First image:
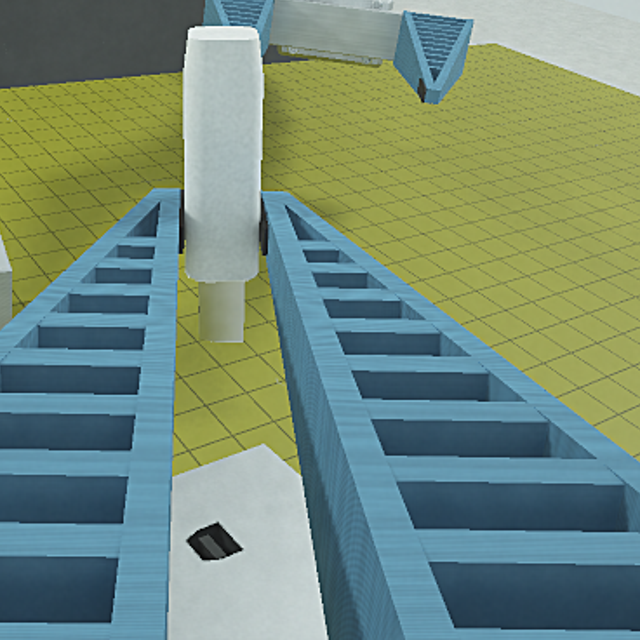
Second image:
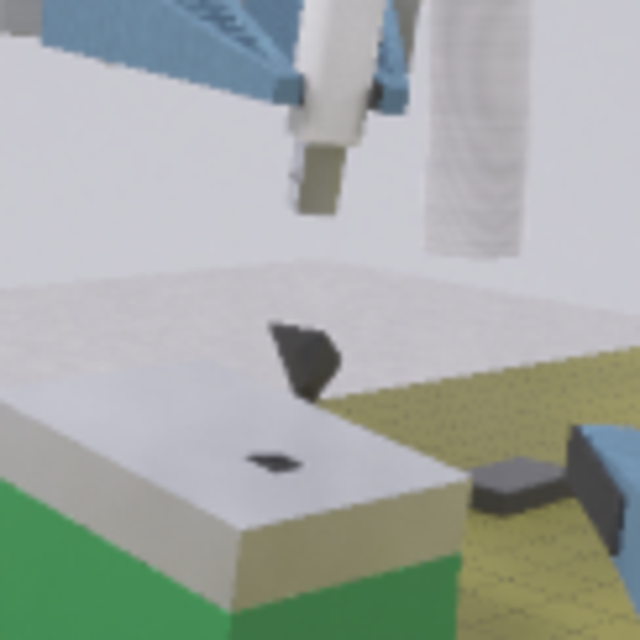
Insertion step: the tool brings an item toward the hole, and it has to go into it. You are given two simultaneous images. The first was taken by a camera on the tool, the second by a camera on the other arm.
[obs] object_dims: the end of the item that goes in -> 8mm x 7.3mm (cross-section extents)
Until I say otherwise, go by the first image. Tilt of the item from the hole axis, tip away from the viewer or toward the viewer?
Away
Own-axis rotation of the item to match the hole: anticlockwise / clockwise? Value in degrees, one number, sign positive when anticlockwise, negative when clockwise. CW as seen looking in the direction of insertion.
31
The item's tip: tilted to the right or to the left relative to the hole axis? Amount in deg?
2° right
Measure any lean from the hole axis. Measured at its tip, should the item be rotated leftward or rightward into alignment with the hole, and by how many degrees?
Leftward, 2°
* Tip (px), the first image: (220, 331)
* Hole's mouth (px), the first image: (212, 543)
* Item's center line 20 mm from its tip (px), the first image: (221, 221)
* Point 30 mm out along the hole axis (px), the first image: (218, 405)
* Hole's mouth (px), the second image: (275, 462)
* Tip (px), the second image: (311, 212)
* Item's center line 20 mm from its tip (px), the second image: (330, 90)
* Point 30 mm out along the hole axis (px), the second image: (298, 297)
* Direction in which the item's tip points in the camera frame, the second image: [-0.13, 0.94, 0.32]
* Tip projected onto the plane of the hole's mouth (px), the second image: (276, 462)
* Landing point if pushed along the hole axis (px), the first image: (211, 543)
